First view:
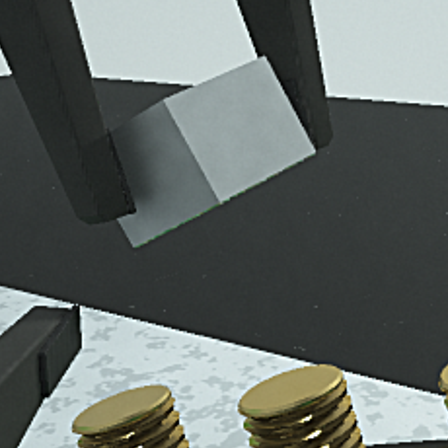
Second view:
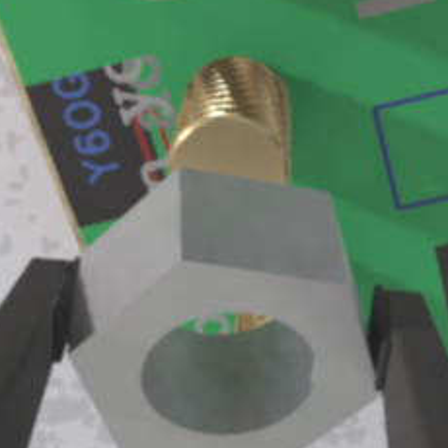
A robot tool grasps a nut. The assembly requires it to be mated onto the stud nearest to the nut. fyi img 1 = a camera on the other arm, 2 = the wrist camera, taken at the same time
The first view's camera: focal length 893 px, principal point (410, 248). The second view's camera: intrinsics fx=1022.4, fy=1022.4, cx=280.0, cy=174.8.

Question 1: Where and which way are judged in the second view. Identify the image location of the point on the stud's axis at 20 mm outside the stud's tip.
(222, 220)

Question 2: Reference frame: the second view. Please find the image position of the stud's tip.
(227, 172)

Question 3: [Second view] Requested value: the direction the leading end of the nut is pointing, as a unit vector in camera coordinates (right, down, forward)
[-0.09, -0.59, 0.80]

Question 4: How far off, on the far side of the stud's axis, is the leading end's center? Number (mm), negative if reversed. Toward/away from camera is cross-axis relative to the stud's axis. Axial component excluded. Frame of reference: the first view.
-1.9

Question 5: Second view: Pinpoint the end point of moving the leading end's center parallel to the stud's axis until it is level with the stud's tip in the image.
(234, 165)

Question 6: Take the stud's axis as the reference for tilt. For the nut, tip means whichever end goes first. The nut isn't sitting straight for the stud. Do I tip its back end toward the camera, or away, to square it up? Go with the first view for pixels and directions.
Toward

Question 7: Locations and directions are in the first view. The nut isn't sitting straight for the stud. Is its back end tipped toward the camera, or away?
Away

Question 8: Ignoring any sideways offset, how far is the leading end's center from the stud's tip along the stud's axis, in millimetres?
41.9 mm

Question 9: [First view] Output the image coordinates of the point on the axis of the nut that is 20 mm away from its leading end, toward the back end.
(181, 108)

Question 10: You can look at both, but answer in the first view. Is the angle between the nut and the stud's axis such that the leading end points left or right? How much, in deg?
Right, 11°

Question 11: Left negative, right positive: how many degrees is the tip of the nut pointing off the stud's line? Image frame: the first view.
11°

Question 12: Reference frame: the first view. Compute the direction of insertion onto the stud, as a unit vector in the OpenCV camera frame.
[0.26, 0.94, 0.20]

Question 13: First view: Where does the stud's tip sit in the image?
(289, 385)

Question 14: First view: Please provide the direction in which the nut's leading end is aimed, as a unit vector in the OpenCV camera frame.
[0.46, 0.88, 0.15]

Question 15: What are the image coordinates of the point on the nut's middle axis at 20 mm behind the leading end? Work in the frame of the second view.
(229, 374)

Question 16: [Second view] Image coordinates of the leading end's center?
(222, 277)

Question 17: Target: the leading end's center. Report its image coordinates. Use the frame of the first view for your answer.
(230, 198)

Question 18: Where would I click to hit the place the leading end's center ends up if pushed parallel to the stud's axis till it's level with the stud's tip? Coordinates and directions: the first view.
(290, 388)

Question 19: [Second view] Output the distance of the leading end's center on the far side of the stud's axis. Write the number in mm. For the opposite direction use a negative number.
-1.5

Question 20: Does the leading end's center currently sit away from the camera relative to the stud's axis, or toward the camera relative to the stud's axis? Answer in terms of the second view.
Toward

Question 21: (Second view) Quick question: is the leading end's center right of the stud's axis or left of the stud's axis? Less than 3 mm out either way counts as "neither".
neither

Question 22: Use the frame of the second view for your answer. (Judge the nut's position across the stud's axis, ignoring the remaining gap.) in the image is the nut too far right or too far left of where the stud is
too far right
